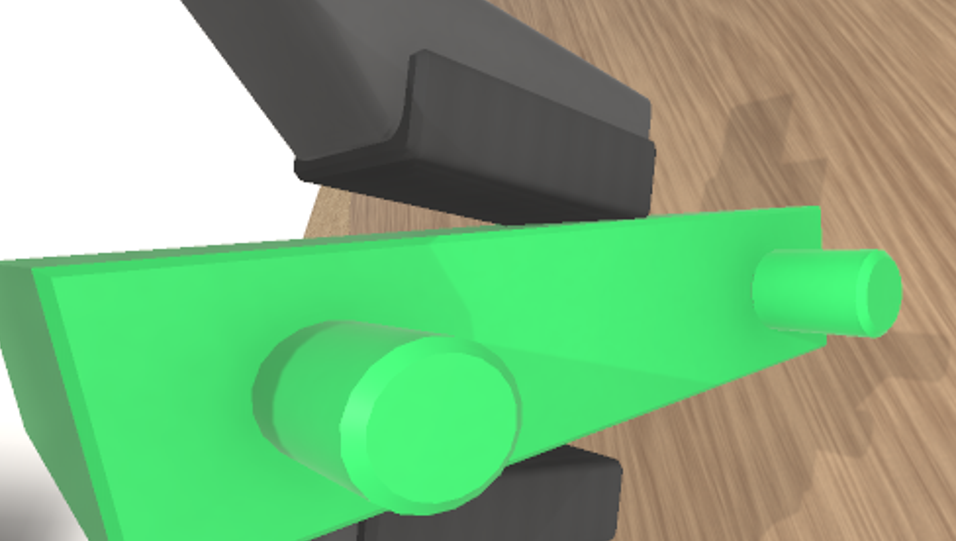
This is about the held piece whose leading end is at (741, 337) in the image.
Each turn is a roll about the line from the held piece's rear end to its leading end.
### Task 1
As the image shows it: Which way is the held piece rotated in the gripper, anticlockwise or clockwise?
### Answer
anticlockwise
